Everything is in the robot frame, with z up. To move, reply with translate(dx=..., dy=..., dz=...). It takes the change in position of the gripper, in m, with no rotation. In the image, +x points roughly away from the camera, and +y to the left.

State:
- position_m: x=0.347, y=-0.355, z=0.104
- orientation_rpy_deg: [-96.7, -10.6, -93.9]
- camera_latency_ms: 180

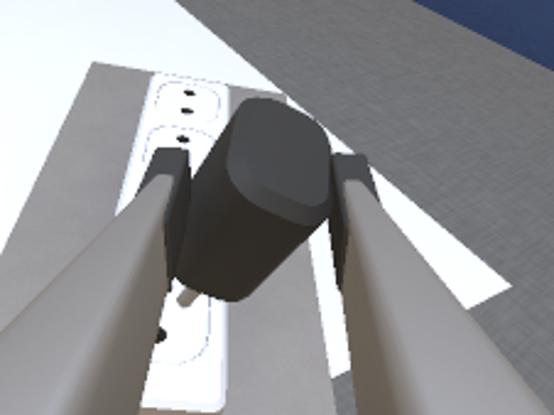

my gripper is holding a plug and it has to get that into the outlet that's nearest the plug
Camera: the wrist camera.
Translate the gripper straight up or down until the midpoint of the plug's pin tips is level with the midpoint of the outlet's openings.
translate(dx=0.000, dy=0.000, dz=-0.017)
